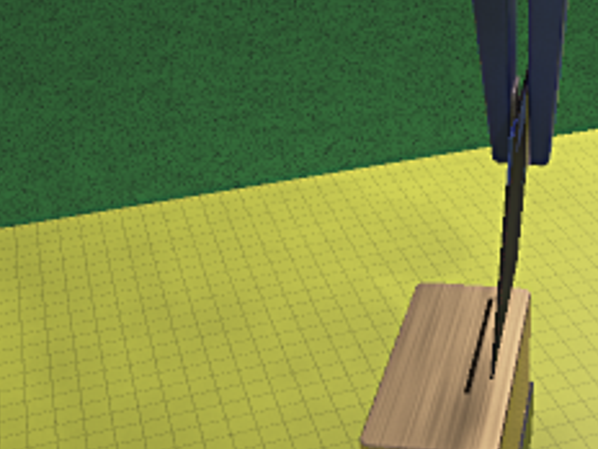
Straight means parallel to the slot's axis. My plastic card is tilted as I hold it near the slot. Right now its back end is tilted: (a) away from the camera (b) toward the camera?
b
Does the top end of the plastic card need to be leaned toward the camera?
No
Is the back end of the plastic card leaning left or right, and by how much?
Right, 3.4°
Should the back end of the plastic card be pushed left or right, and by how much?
Left, 3.4°
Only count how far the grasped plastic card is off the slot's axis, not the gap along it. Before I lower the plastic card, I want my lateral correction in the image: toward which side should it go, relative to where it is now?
The left.
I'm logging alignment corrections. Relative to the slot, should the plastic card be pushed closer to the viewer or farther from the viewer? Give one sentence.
It should be pushed farther from the viewer.
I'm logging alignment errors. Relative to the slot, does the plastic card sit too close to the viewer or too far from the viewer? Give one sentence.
It sits too close to the viewer.
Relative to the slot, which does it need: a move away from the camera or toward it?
away
